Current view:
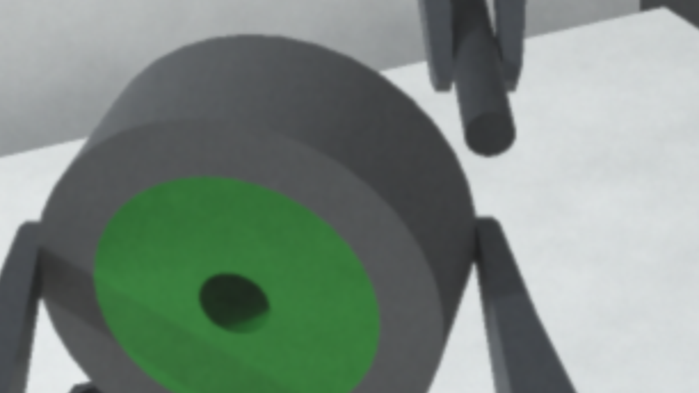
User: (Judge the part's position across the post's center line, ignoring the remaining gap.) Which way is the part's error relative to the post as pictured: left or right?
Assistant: Left
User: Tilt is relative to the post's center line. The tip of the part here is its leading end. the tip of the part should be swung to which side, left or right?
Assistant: left
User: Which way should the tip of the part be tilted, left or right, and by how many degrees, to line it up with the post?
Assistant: Left, 17 degrees
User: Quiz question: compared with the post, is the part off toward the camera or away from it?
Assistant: Toward it
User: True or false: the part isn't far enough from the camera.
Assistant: True
